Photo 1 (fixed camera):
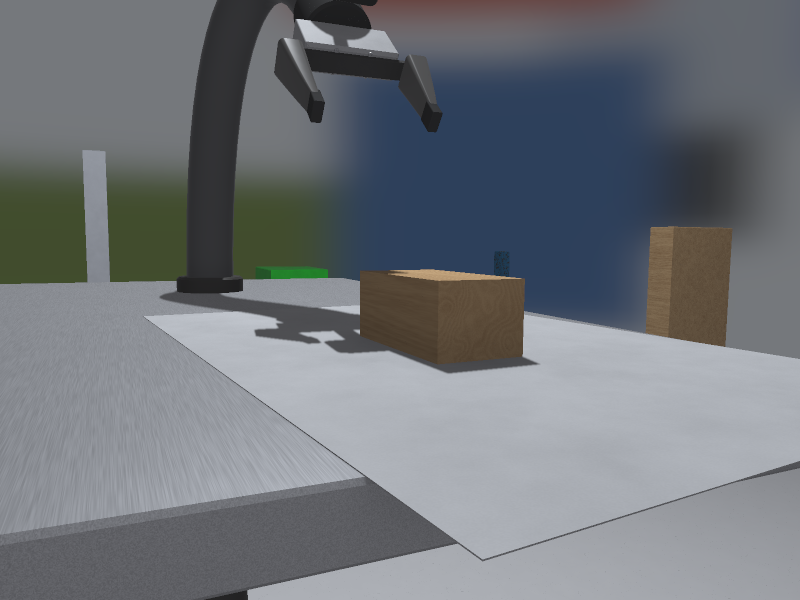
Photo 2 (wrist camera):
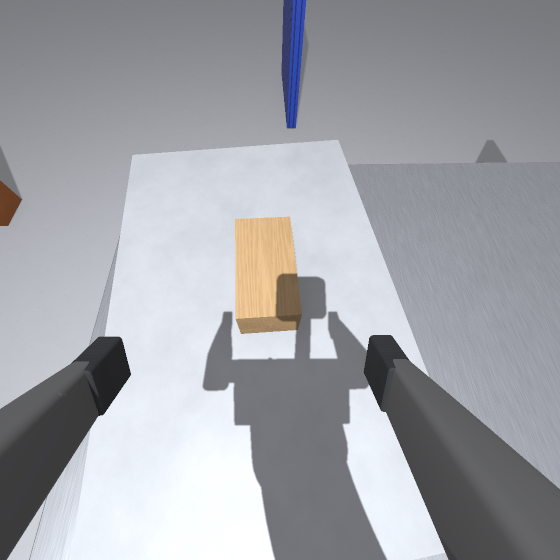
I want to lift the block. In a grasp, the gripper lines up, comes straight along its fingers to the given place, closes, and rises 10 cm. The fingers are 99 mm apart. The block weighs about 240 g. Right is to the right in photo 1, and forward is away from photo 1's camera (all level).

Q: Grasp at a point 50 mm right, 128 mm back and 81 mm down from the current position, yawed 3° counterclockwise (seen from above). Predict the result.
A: The fingers miss it, and close on air.
